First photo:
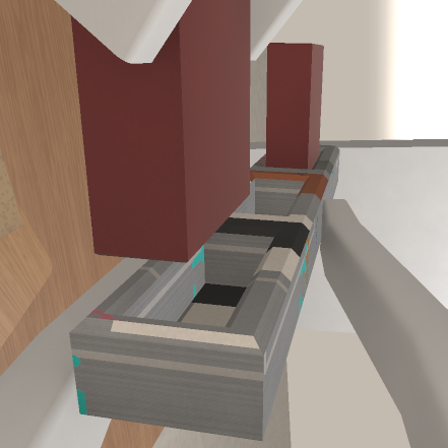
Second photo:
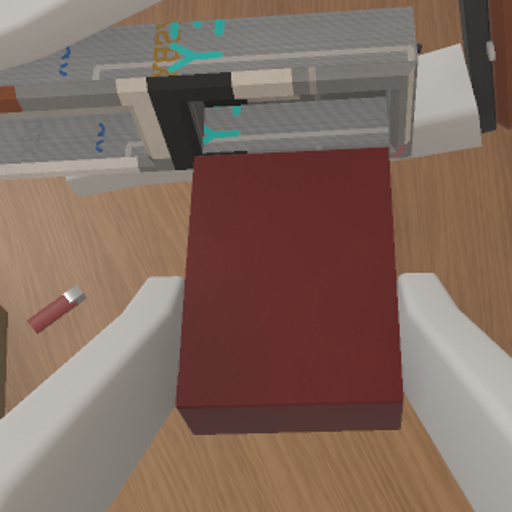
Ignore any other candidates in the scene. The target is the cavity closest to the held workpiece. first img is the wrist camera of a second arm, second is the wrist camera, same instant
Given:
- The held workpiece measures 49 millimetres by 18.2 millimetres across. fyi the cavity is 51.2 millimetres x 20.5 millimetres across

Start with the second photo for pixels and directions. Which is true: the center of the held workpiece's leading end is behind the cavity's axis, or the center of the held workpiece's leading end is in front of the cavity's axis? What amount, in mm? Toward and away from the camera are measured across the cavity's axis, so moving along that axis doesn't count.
5.6 mm behind
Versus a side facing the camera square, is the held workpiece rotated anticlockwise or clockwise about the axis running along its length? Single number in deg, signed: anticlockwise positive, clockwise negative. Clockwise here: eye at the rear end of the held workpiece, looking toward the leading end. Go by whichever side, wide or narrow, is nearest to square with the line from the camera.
5
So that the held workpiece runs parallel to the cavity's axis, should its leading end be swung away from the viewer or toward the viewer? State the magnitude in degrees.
0 degrees
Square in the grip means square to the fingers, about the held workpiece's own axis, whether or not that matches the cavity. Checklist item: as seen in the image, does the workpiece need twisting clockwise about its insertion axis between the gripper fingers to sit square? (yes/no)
Yes
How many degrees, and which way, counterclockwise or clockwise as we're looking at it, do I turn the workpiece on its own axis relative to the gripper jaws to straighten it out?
4 degrees clockwise
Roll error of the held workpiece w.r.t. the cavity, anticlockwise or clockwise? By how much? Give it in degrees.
0 degrees
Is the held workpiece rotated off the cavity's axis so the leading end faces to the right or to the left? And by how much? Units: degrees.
1 degree right
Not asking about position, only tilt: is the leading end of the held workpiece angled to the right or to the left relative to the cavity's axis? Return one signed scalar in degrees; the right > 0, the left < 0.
1
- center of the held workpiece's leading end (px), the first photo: x=186, y=220
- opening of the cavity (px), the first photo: x=210, y=262
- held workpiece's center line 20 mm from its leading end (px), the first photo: x=183, y=132
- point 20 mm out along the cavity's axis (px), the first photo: x=208, y=178
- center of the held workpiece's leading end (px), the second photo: x=293, y=172
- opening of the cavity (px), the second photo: x=292, y=128
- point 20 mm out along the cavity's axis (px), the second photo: x=292, y=191
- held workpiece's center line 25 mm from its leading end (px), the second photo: x=293, y=254
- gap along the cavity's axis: 9.8 mm
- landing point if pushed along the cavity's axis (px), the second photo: x=293, y=142
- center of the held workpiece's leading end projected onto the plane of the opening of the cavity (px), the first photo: x=188, y=260
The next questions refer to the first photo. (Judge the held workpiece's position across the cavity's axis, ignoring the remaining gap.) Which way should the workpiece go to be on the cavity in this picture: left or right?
right
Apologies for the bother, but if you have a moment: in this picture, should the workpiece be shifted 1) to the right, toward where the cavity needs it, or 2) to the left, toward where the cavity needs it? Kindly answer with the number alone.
1
